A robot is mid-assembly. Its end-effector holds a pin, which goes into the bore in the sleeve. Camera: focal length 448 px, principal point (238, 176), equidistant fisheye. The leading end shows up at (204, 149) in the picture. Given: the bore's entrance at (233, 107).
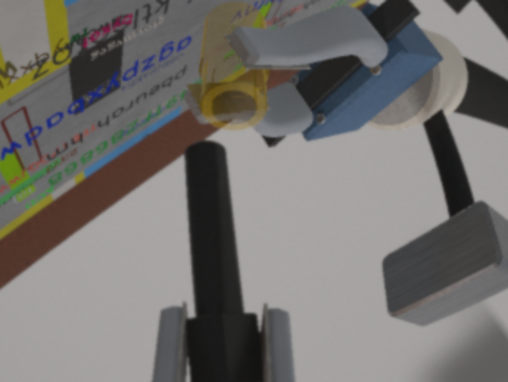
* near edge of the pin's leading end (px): (205, 139)
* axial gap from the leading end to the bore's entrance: 19.4 mm
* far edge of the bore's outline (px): (232, 124)

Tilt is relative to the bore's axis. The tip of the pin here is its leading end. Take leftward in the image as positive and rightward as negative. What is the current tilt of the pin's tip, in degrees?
7°
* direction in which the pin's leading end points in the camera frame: [-0.11, -0.87, 0.49]

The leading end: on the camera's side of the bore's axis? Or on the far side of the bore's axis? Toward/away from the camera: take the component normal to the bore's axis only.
camera's side
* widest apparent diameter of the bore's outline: 46 px
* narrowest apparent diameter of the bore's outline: 34 px

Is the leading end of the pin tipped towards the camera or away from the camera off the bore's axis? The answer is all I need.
towards

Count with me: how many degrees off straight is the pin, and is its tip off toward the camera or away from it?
9 degrees, toward the camera.
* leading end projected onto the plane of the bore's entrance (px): (208, 98)

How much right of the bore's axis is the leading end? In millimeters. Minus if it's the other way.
-7.4
